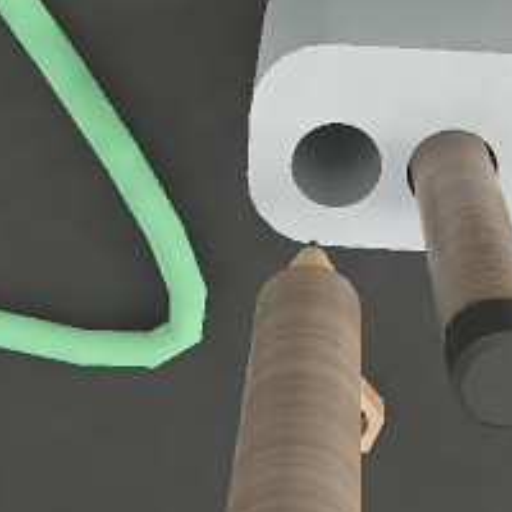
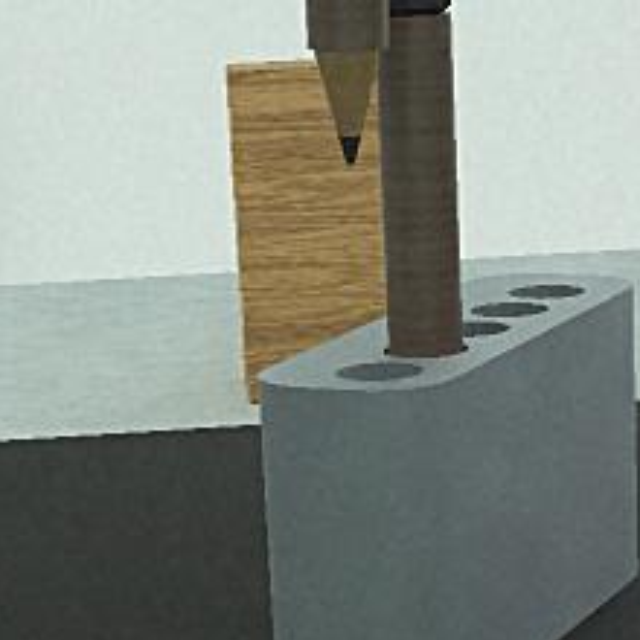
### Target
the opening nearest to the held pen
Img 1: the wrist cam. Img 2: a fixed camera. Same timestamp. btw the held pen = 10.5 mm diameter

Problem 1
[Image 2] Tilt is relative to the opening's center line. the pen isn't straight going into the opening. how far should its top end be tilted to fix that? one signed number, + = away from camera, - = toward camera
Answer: +2°
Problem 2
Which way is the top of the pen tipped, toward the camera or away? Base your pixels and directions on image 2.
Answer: toward
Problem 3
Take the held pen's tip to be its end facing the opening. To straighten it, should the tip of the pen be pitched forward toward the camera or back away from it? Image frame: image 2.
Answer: The tip should be pitched forward toward the camera.
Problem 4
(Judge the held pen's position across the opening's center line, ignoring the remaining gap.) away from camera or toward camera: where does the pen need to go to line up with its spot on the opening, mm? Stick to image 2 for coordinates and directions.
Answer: away from camera, 2 mm
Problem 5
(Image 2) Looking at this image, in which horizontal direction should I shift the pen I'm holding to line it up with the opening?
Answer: To the right.
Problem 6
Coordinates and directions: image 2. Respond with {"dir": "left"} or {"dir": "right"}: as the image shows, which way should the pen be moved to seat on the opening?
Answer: {"dir": "right"}
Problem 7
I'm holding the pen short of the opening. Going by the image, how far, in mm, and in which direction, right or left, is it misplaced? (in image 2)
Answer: 3 mm, left
